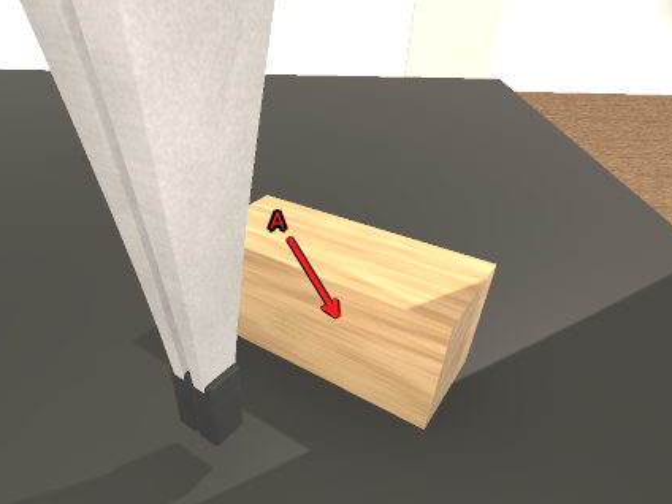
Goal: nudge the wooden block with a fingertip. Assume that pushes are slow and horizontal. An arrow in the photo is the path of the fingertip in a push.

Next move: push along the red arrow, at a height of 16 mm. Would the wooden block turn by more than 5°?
Yes
